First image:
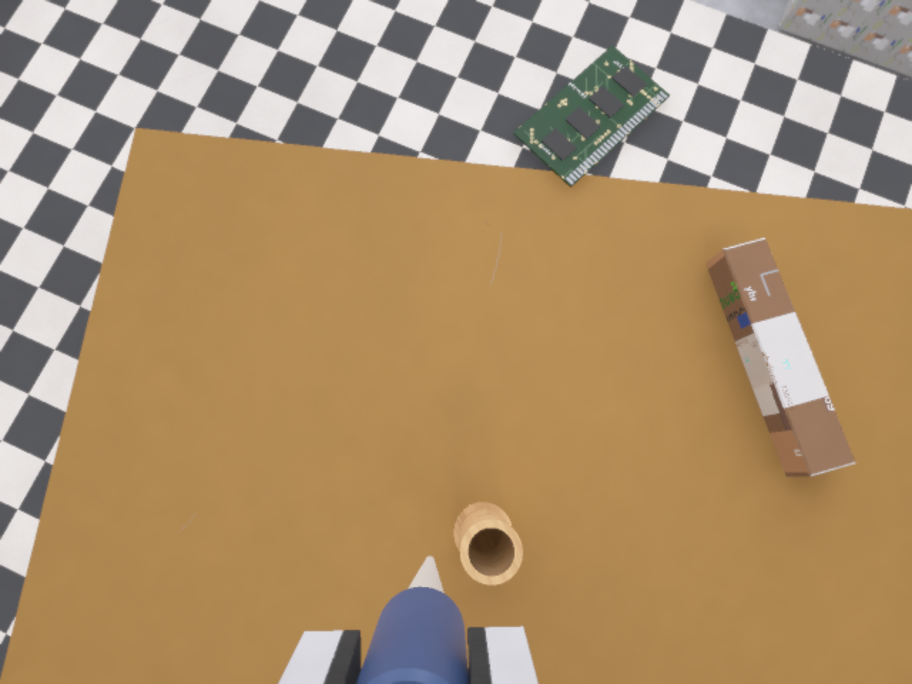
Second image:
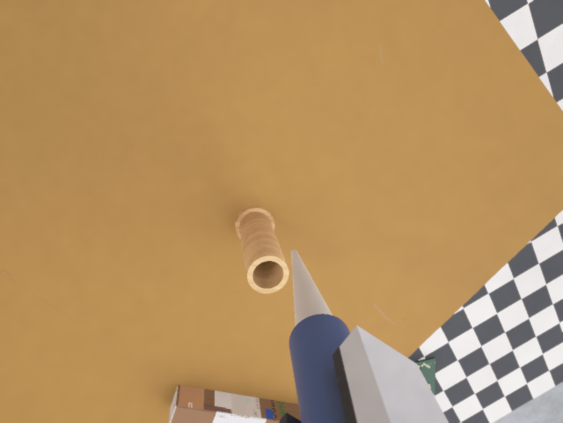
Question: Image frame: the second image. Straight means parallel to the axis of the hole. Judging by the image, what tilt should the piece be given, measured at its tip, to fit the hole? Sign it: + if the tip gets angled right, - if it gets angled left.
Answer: -4°
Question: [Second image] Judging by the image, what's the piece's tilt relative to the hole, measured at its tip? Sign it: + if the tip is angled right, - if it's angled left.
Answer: 4°
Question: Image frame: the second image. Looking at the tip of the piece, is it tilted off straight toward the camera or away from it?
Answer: Away
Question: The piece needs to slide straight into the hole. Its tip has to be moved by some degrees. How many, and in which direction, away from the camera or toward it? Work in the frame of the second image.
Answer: 3 degrees, toward the camera.
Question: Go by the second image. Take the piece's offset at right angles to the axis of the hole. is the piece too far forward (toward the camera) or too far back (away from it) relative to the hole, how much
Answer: too far forward, 11 mm
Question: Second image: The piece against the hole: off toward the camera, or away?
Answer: toward the camera
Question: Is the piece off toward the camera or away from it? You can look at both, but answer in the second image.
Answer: toward
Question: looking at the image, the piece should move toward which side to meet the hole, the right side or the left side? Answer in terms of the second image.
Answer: the left side
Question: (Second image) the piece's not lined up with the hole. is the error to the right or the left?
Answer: to the right
